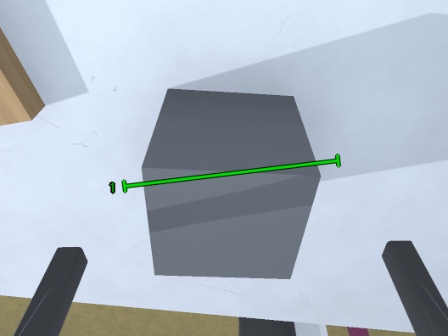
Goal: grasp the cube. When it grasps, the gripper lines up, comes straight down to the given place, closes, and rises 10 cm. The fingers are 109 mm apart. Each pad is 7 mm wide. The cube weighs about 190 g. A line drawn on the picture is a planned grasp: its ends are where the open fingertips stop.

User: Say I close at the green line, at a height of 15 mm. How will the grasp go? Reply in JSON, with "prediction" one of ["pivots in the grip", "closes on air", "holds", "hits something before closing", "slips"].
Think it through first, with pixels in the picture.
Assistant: Open fingertips: (124, 186) and (338, 160)
Way in: clear.
The fingers overlap it by 45 mm from their tips.
Width at the pads: 61 mm
Once gripped, the pads press on it about 10° from head-on.
Weight: about 190 g
Center of mass: (227, 181), 8 mm horizontally from the middle of where it's gripped
The pads can hold that.
Answer: {"prediction": "holds"}
